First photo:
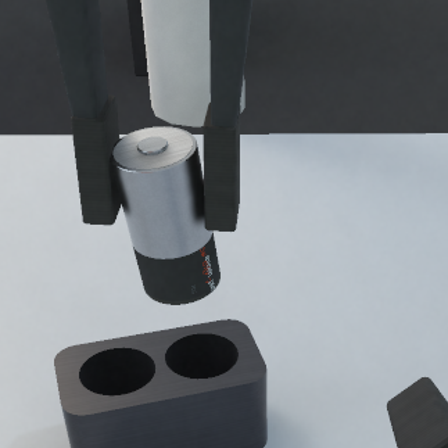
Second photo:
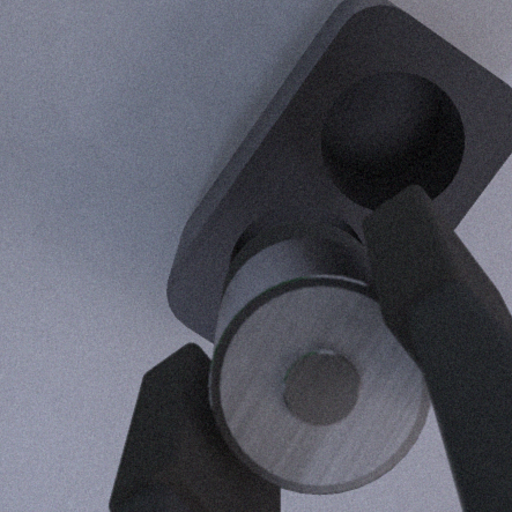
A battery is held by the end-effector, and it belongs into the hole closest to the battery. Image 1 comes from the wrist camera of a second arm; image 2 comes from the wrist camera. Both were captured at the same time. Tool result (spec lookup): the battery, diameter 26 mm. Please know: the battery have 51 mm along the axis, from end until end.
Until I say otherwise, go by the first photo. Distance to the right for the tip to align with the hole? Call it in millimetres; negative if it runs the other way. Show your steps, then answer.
Tip at (182, 280), hole at (201, 355)
Gap along the axis ≈ 36.5 mm
Pushed straight in, it lands at (189, 364)
Its miss has a component of 12.9 px to the left
Scale that way ≈ 2.75 px/mm
Offset = 12.9 / 2.75 = 4.7 mm
Final answer: 4.7

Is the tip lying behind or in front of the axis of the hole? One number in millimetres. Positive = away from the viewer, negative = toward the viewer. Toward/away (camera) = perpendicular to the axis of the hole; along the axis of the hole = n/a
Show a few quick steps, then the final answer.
The first photo: tip at (182, 280), hole at (201, 355)
The second photo: tip at (303, 301), hole at (299, 273)
Let g be the gap along the axis, d the offset away from the first photo's camera, and s the offset to the right in the first photo
s ≈ -4.7 mm
In the first photo it looks 25.6 mm out along the axis: 0.78 g + 0.62 d + 0.01 s = 25.6
In the second photo it looks 0.4 mm across the axis (right is positive): 0.66 d - 0.75 s = 0.4
Solving: g = 36.6 mm, d = -4.7 mm
Final answer: -4.7

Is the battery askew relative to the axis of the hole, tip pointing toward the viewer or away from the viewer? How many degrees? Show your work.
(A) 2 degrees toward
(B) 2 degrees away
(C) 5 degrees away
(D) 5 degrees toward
If it were straight, the battery would be seen about 57° from end-on
It's seen about 52° from end-on
Its rear end leans 57 - 52 = 5° toward the viewer, so its tip points away from the viewer
Final answer: C
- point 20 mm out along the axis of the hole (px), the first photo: (198, 311)
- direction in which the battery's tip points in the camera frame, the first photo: [0.05, 0.70, 0.71]
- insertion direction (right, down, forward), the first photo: [-0.04, 0.77, 0.64]
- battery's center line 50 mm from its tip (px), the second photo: (321, 386)
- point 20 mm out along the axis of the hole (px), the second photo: (301, 307)
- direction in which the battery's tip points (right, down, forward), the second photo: [-0.04, -0.09, 1.00]
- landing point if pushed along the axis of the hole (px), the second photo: (298, 239)

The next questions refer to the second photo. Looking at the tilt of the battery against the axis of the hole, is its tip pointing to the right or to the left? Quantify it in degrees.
left, 1 degree

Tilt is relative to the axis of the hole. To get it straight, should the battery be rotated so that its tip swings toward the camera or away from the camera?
Toward the camera

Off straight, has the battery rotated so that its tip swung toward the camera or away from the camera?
Away from the camera
